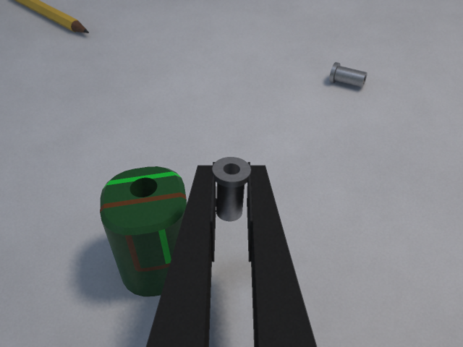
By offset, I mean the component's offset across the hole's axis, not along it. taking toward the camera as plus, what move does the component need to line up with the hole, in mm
-17.0 mm
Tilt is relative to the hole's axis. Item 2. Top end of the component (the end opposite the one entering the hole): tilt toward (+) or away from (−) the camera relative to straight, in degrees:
-2.7°
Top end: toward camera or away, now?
away
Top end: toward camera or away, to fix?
toward
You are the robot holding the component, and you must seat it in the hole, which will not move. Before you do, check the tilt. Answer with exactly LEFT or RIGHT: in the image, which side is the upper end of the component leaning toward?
RIGHT
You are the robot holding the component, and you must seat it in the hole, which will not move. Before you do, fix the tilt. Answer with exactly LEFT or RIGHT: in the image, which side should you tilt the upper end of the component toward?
LEFT
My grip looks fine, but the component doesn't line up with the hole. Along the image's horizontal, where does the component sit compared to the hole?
To the right of it.
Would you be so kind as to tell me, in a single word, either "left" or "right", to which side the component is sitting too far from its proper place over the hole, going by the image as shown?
right
